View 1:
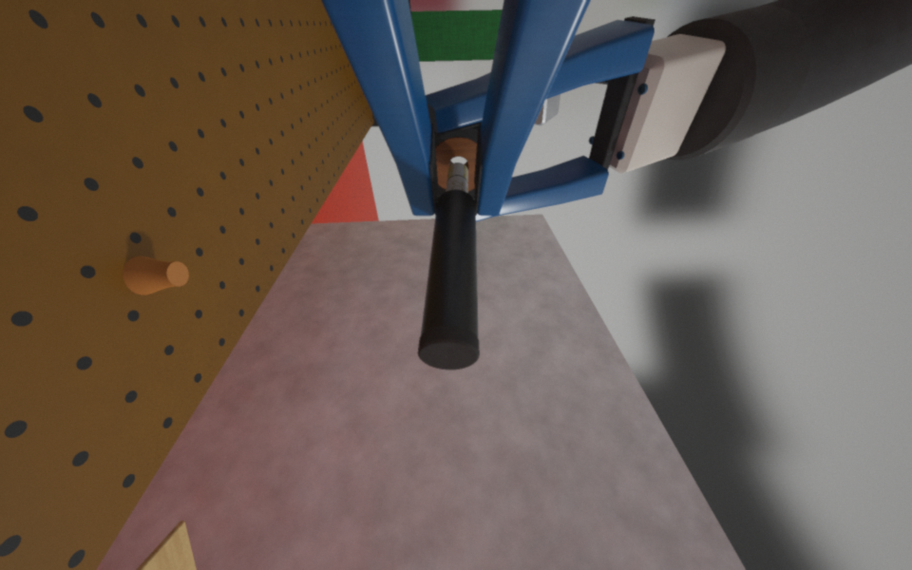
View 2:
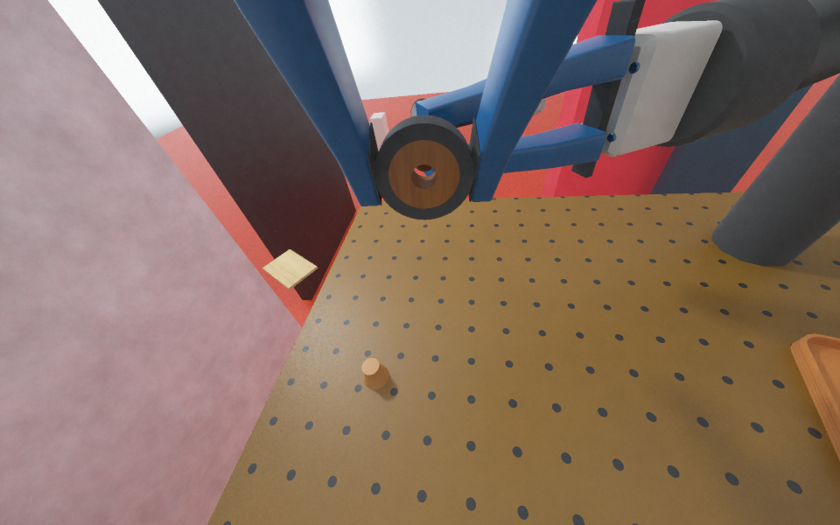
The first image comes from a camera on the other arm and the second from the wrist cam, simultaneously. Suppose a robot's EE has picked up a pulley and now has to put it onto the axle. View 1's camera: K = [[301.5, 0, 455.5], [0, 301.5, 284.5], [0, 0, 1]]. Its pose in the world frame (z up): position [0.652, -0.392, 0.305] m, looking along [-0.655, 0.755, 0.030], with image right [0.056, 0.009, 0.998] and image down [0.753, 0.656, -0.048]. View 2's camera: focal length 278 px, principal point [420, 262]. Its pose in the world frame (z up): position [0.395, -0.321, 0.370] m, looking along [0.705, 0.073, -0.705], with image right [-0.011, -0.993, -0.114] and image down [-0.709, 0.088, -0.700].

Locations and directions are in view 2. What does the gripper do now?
It's lined up and straight, so push it straight on.
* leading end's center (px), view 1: [458, 167]
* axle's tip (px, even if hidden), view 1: [458, 170]
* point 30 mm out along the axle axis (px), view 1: [459, 142]
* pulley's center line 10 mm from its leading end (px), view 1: [459, 157]
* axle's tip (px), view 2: [424, 162]
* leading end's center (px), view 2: [424, 165]
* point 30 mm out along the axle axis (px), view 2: [425, 193]
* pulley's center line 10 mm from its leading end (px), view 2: [424, 174]
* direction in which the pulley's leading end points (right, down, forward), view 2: [0.03, -0.65, 0.76]
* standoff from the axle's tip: 3 mm
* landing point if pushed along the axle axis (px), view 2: [424, 162]
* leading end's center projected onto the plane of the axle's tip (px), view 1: [458, 170]
